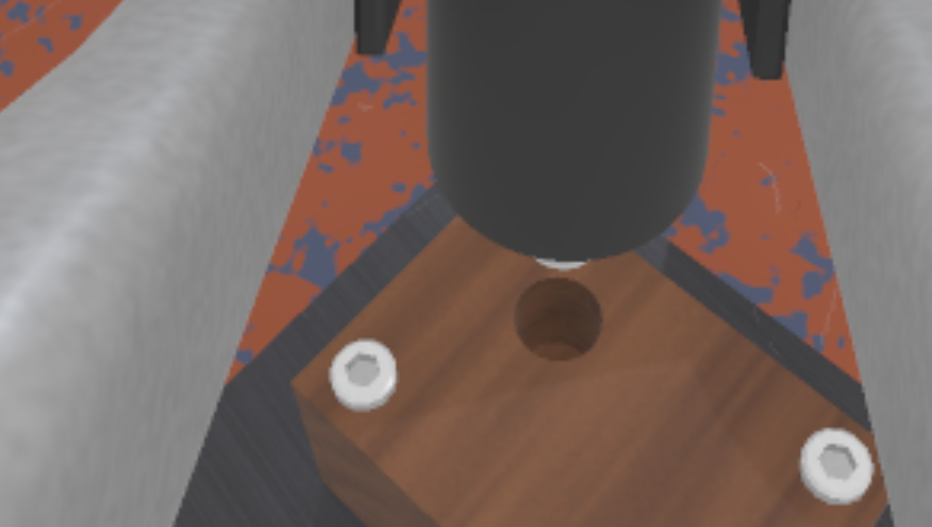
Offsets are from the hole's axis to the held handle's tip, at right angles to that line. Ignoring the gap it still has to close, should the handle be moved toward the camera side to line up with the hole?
No
